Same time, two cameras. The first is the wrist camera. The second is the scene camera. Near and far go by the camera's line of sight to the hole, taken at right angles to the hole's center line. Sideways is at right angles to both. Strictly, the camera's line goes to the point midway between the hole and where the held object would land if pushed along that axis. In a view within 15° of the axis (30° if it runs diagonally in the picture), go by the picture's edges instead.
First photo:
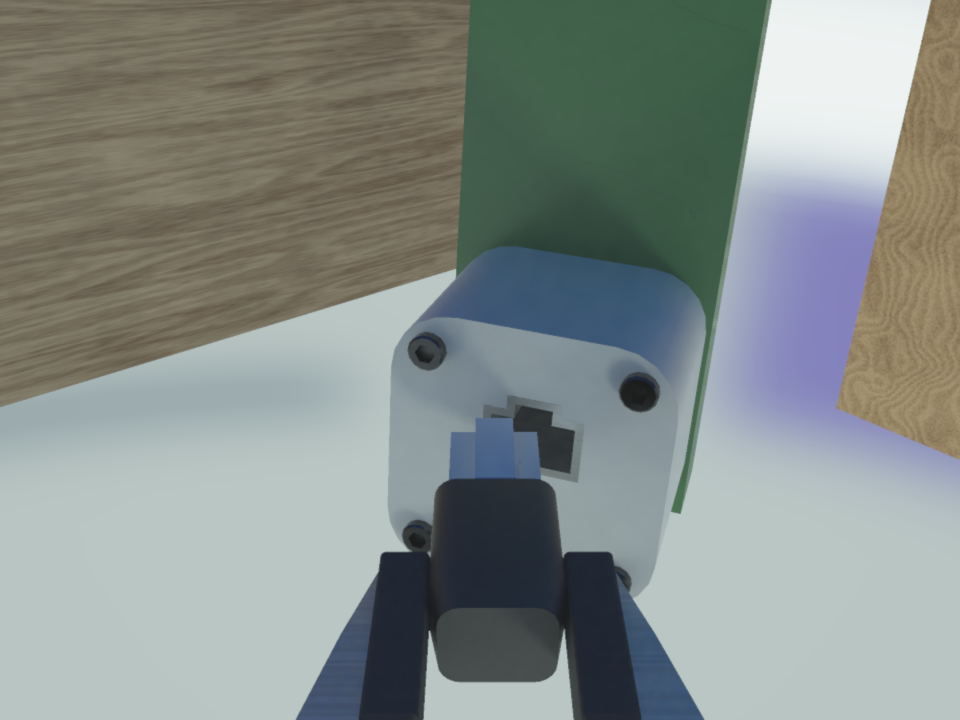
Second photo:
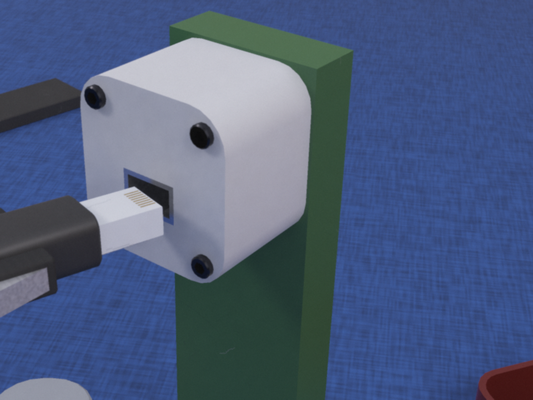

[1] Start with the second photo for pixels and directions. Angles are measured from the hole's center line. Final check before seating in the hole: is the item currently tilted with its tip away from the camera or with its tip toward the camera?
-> It is tilted with its tip 13° toward the camera.

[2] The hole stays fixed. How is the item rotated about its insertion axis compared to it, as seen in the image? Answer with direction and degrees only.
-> counterclockwise 3 degrees

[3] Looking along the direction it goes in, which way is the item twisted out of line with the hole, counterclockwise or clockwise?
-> It's twisted 3° counterclockwise out of line.

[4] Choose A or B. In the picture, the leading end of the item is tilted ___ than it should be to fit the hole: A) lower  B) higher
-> A

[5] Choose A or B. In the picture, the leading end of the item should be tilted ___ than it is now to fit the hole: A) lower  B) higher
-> B

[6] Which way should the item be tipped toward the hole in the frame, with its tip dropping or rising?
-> rising

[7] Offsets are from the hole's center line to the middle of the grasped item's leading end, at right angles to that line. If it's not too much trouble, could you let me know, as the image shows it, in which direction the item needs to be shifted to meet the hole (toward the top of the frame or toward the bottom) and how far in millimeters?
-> Toward the top of the frame, 2.7 mm

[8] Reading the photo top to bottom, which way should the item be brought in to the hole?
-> Toward the top

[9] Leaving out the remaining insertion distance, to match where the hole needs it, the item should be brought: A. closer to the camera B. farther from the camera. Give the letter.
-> B

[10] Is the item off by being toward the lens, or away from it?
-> Toward the lens, 3.2 mm.
